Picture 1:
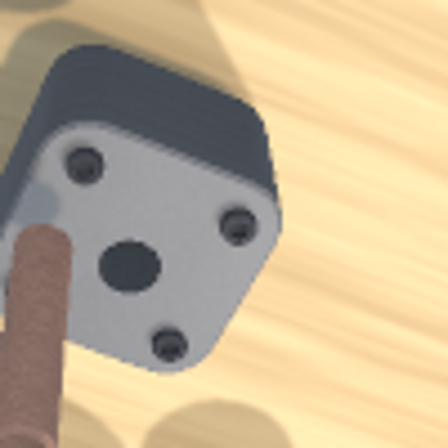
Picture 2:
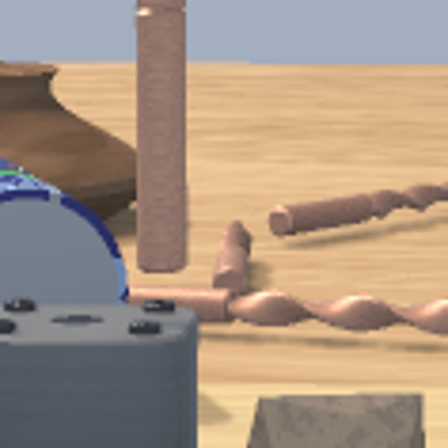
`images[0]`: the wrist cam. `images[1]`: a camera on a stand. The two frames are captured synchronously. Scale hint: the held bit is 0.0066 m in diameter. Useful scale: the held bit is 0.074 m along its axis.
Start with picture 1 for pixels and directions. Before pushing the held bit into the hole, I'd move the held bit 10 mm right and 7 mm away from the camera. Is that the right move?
No. Tilt the held bit's rear end 2° towards the camera, pivoting on its leading end. Then make that move, and guide it straight in.
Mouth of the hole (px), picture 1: x=129, y=267
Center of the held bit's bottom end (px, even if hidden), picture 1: x=43, y=245
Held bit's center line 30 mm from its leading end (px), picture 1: x=22, y=429
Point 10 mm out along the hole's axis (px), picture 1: x=128, y=316
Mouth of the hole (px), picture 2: x=77, y=319
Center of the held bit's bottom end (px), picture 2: x=162, y=271
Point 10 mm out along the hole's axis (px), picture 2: x=77, y=244
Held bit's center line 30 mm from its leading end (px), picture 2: x=161, y=36
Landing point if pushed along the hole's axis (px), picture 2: x=161, y=323
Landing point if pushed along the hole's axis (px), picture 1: x=47, y=212
